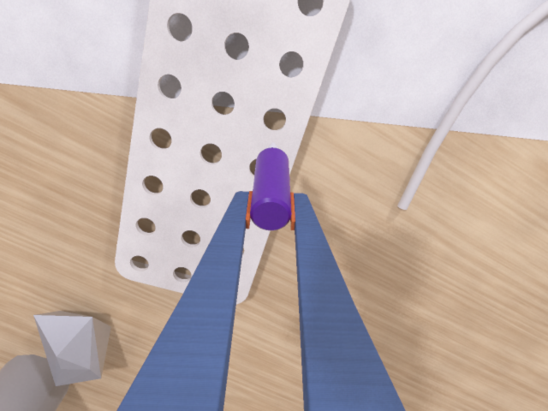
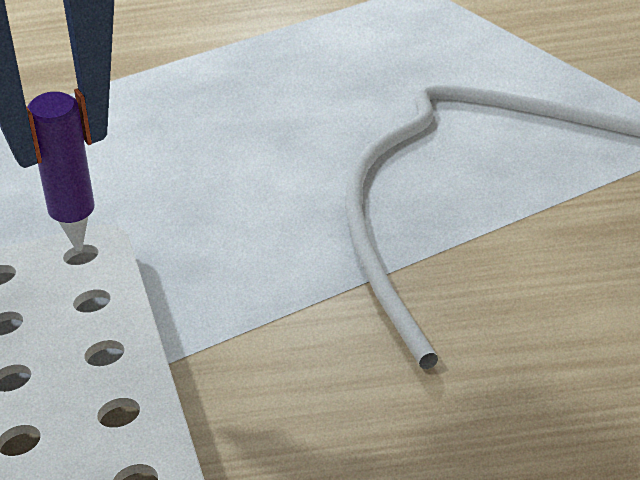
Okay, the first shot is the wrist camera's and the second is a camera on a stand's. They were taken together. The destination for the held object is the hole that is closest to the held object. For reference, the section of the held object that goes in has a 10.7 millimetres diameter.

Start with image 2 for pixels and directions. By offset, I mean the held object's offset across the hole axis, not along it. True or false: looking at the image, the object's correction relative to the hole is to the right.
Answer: False
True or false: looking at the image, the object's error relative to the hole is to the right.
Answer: True
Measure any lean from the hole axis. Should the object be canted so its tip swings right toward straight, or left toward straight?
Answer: Right
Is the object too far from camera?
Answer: No
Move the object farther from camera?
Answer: Yes
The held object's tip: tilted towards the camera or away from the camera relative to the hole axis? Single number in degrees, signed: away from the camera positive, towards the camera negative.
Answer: 11.2
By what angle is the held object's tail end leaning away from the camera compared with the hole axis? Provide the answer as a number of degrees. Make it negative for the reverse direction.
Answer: -11.2
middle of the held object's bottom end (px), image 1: (273, 144)
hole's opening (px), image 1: (274, 119)
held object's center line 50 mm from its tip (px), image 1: (270, 207)
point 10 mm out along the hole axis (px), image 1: (274, 123)
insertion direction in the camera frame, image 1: [0.02, -0.41, 0.91]
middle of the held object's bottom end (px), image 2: (79, 248)
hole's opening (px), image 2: (104, 353)
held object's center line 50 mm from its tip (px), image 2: (54, 119)
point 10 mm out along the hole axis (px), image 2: (98, 329)
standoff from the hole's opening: 44.3 mm
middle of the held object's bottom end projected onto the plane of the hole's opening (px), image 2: (108, 358)
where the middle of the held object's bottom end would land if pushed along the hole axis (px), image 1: (274, 126)
